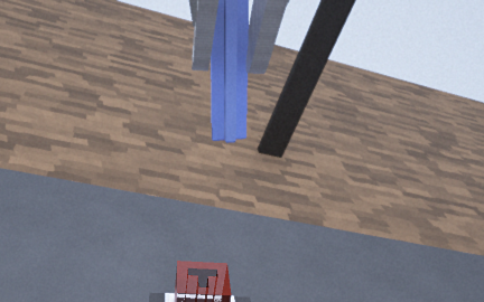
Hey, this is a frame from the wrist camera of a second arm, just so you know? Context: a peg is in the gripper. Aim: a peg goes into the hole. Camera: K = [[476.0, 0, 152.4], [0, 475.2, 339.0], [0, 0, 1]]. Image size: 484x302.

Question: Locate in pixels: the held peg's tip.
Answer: (229,140)

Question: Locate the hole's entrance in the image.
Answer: (203,277)

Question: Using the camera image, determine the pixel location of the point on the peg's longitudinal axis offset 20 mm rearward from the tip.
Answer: (230,27)

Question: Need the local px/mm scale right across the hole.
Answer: 4.0

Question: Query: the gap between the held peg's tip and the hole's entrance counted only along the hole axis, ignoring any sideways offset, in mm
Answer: 33 mm

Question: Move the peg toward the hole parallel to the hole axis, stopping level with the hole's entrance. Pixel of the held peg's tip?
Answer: (210,268)

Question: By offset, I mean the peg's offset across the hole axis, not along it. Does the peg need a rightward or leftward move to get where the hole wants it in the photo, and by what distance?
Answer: Leftward, 2 mm

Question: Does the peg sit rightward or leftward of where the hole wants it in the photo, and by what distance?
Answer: Rightward, 2 mm

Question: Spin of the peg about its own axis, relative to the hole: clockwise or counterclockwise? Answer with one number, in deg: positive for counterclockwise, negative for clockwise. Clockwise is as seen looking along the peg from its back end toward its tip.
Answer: -1

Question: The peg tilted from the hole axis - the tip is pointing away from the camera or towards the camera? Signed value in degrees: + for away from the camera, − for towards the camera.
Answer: -15

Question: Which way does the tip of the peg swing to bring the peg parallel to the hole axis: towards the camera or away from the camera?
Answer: Away

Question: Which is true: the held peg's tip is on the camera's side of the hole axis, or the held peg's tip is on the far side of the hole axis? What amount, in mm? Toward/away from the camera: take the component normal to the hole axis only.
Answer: Far side, 4 mm

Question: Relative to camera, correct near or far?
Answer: Near
